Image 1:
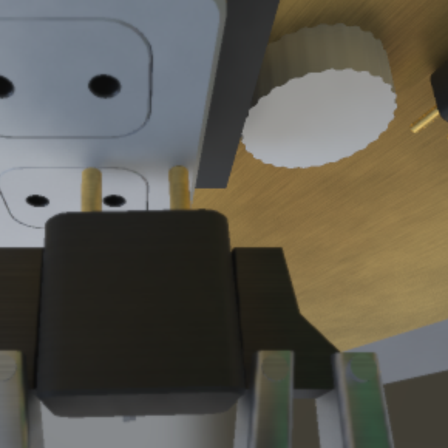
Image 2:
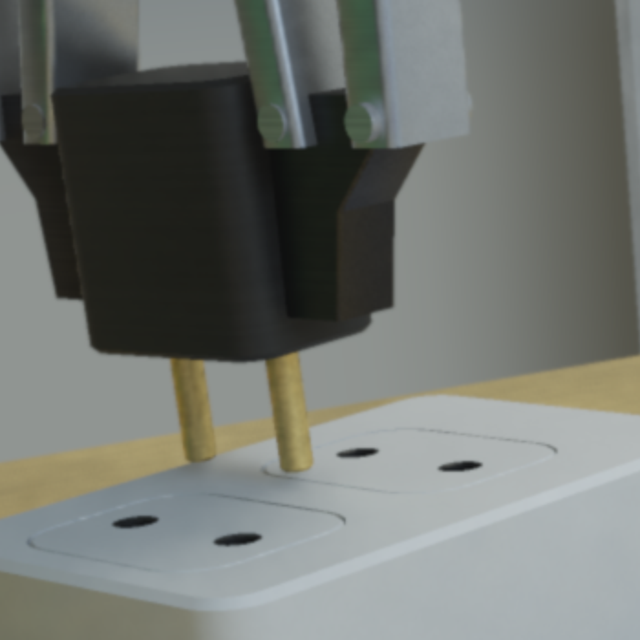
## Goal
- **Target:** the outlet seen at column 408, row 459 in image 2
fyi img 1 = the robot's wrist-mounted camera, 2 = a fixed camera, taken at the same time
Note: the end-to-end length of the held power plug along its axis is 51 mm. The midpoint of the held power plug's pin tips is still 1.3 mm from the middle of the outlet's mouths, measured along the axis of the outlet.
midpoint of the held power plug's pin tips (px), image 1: (134, 170)
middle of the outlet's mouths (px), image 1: (75, 201)
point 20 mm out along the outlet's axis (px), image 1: (72, 275)
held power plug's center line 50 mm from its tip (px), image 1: (140, 398)
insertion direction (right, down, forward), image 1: [0.00, -0.93, 0.36]
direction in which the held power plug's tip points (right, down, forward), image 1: [-0.02, -0.92, 0.38]
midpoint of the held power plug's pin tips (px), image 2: (248, 464)
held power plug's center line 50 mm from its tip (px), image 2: (193, 83)
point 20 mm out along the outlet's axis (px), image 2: (393, 310)
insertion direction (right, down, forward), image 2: [0.09, 0.97, 0.23]
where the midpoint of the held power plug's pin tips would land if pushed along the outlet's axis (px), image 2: (249, 474)
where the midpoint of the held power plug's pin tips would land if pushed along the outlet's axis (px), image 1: (134, 165)
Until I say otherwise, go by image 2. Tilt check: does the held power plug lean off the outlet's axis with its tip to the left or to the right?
right
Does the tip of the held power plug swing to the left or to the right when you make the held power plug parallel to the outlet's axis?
left
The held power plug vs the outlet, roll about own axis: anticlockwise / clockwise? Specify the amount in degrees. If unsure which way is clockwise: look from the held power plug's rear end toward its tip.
0 degrees
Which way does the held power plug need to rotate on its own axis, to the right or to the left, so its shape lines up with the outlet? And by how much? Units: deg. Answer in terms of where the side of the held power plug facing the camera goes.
0 degrees
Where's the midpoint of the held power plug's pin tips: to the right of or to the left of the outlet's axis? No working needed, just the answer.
left
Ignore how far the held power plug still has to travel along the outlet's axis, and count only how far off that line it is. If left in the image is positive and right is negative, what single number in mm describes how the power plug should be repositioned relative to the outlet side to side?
-20.9 mm
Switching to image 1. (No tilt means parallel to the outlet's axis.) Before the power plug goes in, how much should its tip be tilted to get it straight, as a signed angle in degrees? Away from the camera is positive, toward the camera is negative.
-2°
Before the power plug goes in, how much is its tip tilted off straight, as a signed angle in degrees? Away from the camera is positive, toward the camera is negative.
+2°
